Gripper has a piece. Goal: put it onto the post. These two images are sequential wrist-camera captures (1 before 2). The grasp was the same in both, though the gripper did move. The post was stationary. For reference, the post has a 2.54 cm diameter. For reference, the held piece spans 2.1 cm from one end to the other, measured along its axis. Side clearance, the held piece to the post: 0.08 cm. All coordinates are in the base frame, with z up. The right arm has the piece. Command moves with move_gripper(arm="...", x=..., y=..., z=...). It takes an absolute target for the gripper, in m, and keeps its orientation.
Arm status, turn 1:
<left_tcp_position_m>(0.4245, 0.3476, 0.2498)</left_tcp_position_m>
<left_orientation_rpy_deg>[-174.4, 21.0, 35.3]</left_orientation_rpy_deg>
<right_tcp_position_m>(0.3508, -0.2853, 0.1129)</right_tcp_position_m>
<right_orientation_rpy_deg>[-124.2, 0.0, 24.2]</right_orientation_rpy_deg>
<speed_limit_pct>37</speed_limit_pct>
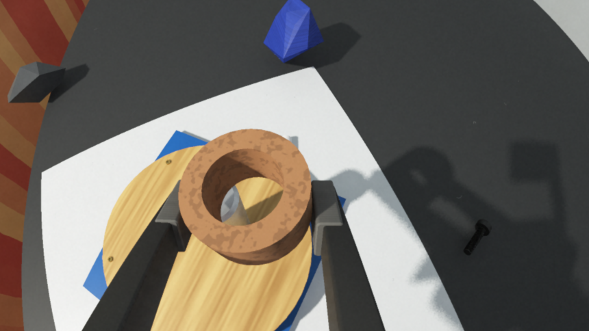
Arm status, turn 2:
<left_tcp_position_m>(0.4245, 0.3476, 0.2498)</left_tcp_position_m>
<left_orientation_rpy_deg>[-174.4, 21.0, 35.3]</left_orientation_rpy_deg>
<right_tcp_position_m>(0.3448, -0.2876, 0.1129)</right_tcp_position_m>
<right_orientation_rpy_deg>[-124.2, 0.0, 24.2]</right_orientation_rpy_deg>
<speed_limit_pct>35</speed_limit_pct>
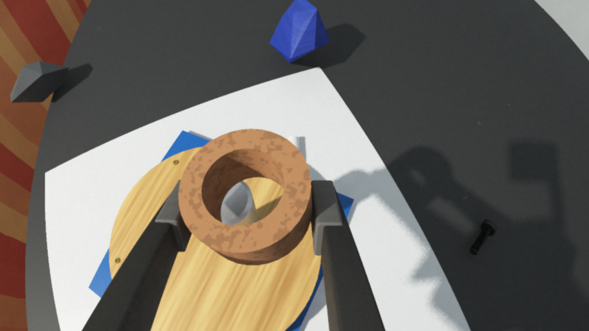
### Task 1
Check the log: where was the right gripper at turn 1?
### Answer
(0.3508, -0.2853, 0.1129)

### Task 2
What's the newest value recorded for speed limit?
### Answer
35%
